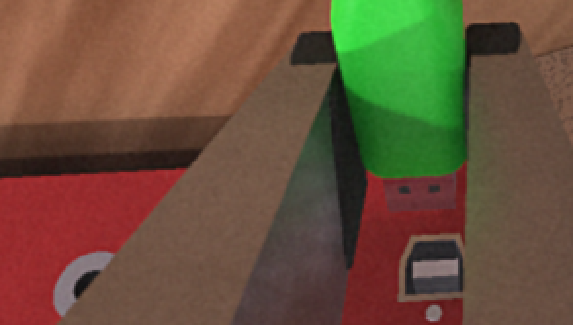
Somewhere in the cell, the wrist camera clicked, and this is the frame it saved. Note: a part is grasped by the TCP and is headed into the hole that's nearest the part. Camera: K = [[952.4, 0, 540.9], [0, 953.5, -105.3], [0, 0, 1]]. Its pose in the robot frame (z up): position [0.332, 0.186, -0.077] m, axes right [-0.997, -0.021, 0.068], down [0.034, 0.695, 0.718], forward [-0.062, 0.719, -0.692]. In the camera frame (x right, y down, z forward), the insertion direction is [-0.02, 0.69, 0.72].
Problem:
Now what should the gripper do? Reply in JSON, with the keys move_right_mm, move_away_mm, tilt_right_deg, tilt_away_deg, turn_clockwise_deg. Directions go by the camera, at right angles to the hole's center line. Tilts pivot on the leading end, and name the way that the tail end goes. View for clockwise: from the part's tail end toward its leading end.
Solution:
{"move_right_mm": 0.0, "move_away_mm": 0.0, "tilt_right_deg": 0, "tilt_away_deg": 0, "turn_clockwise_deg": 0}
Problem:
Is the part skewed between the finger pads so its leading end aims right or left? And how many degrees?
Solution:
0.8 degrees left
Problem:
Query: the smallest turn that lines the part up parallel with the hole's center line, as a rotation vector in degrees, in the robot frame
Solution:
[0, 0, 0]
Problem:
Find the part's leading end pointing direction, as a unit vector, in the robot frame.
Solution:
[0.00, 1.00, 0.00]
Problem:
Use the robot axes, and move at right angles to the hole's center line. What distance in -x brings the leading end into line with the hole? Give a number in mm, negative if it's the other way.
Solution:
0
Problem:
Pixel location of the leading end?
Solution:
(423,183)
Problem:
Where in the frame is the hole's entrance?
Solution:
(434,266)
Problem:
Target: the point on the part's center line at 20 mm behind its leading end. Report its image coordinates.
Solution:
(411,95)
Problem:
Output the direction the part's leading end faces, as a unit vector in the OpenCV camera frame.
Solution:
[-0.02, 0.69, 0.72]
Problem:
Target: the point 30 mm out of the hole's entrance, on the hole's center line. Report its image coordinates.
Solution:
(419,161)
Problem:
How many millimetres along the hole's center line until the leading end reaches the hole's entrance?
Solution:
24 mm
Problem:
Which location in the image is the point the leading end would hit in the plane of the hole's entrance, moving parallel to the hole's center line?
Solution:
(434,265)
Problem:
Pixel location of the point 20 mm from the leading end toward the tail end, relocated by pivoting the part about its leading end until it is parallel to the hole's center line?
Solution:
(410,95)
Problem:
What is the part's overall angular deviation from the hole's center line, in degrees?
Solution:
0.2
